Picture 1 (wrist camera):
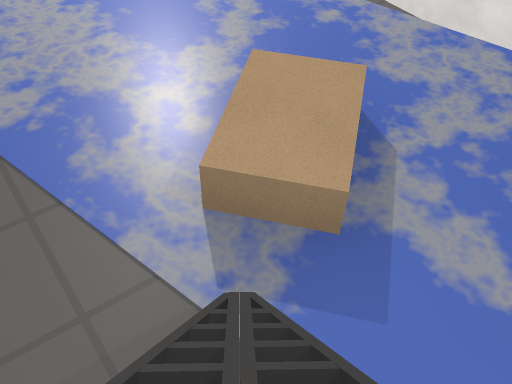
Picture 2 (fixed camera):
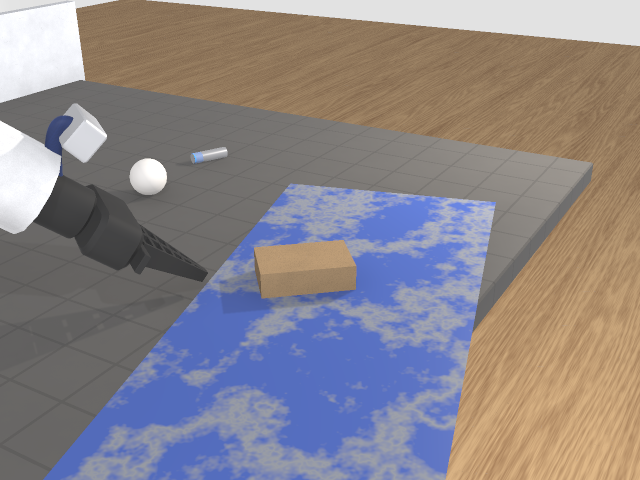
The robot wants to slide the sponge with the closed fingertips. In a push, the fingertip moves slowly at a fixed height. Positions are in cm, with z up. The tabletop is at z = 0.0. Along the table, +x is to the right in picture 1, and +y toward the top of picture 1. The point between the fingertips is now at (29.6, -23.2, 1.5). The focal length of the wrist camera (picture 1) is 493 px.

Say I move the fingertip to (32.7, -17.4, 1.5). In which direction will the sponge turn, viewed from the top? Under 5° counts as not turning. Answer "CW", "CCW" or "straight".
CCW
